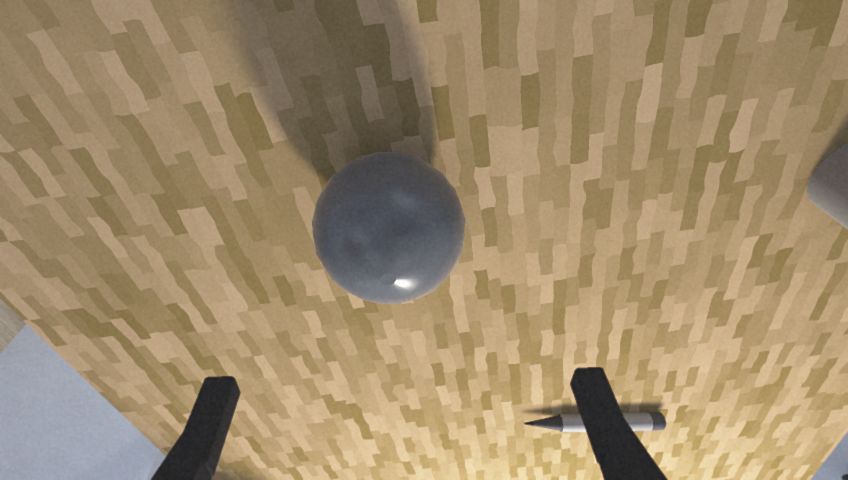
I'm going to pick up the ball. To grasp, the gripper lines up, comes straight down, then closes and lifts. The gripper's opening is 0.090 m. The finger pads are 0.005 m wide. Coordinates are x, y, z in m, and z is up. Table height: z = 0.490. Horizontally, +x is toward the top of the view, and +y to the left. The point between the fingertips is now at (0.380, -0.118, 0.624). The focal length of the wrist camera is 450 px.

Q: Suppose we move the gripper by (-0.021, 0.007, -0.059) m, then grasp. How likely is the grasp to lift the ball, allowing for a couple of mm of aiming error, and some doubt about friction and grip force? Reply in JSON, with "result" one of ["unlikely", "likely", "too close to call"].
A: {"result": "unlikely"}

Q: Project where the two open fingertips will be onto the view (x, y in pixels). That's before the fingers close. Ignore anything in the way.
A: (276, 290) and (500, 286)
